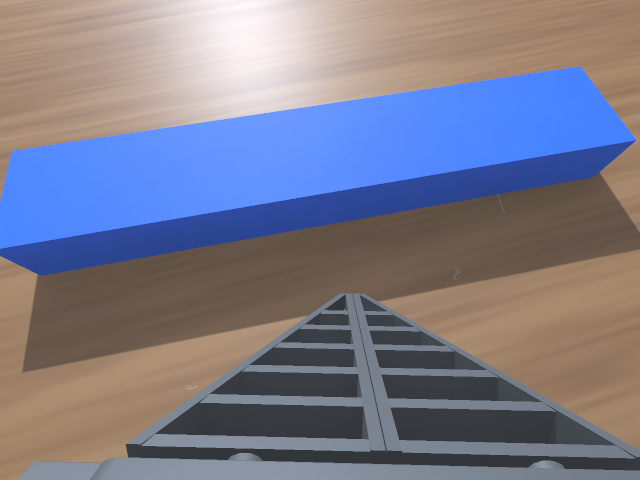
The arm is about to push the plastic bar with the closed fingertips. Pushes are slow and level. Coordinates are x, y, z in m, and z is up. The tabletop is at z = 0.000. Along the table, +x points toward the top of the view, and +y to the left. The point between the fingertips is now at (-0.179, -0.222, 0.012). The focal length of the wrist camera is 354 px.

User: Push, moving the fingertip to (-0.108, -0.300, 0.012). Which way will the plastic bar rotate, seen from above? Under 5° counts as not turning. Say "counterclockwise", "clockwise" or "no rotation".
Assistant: counterclockwise
